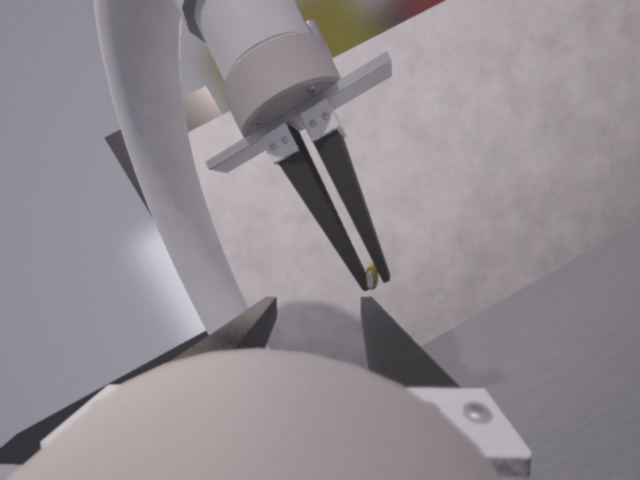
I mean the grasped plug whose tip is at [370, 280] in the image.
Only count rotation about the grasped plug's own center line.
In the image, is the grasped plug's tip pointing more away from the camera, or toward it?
toward
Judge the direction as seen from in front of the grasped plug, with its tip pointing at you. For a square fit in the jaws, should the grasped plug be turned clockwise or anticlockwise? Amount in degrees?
anticlockwise, 21.8°
